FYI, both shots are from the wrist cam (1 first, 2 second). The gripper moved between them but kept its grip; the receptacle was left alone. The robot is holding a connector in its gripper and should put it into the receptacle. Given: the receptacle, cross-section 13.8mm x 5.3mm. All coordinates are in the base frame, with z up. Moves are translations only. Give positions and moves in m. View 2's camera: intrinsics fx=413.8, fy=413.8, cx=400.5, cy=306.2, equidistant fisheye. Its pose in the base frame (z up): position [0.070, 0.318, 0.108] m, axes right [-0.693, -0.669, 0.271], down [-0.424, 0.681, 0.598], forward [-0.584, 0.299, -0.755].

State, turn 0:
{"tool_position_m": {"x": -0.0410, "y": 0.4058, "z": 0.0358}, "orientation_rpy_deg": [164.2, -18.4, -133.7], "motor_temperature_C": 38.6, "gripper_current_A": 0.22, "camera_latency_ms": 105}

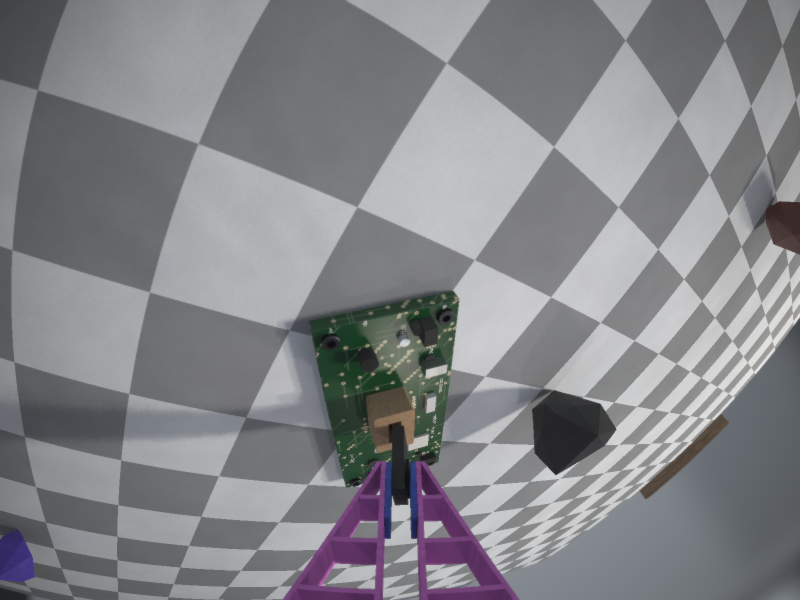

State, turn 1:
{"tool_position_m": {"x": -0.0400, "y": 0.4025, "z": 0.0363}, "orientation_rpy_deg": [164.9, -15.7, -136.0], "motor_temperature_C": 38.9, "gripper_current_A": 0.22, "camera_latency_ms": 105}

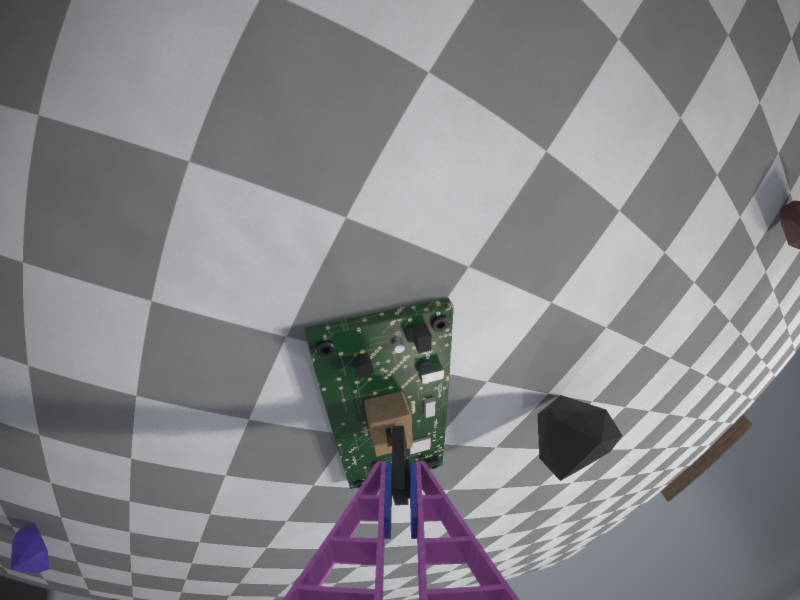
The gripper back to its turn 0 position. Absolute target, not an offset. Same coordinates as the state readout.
{"x": -0.0410, "y": 0.4058, "z": 0.0358}

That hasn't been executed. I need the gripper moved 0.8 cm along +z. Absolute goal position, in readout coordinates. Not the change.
{"x": -0.0400, "y": 0.4025, "z": 0.0443}
